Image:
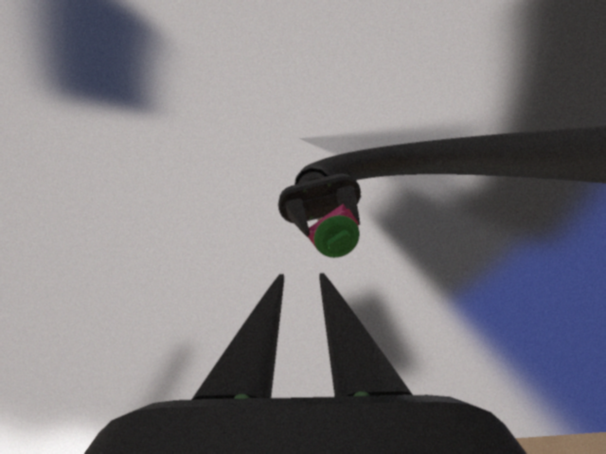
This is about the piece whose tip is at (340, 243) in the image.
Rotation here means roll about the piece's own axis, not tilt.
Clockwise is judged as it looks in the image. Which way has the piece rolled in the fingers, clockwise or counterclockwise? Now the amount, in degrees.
counterclockwise, 22°
